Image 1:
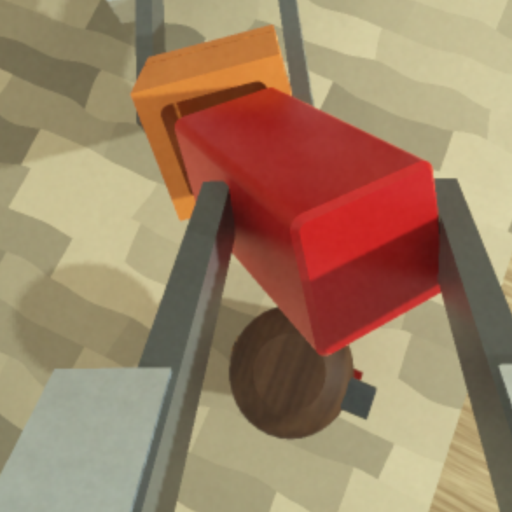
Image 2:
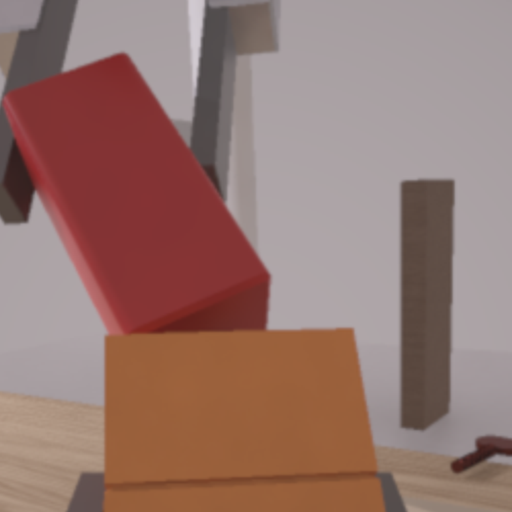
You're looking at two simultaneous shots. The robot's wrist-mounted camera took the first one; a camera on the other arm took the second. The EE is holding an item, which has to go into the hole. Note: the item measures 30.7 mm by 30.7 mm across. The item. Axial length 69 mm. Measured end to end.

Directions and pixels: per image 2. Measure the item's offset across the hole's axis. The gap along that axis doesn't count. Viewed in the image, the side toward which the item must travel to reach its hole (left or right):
Right
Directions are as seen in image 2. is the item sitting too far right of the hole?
no
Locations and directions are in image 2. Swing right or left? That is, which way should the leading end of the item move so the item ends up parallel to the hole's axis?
Left
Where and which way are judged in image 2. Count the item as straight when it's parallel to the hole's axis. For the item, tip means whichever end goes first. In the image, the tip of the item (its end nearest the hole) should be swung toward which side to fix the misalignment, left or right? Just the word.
left
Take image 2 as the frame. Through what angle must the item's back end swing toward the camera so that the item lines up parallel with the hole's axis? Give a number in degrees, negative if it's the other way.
-2
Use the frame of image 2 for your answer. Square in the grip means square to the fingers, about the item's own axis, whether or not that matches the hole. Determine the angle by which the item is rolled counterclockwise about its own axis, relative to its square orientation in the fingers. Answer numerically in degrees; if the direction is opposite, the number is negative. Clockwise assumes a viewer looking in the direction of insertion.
10
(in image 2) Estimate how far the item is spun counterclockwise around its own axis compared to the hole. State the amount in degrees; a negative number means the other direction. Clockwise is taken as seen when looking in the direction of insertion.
-4
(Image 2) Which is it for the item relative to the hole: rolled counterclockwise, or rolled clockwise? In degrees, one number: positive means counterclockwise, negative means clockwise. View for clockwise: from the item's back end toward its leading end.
-4
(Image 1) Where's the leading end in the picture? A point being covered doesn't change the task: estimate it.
(237, 151)
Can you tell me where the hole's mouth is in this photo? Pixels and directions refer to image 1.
(227, 141)
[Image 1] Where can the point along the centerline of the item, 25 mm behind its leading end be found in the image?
(276, 181)
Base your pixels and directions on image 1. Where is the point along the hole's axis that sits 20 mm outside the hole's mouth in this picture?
(225, 172)
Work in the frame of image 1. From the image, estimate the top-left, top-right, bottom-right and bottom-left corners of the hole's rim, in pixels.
(157, 107), (264, 78), (292, 173), (192, 200)
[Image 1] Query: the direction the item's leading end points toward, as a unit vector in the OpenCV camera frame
[-0.49, -0.25, 0.84]
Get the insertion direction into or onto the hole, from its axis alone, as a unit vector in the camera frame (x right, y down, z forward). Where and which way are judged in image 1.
[-0.11, -0.38, 0.92]
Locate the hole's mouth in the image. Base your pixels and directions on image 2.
(224, 389)
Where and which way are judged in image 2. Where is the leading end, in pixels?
(205, 345)
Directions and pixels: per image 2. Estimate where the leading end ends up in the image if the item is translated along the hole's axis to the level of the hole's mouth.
(208, 388)
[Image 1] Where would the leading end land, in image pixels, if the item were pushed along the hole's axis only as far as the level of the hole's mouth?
(237, 137)
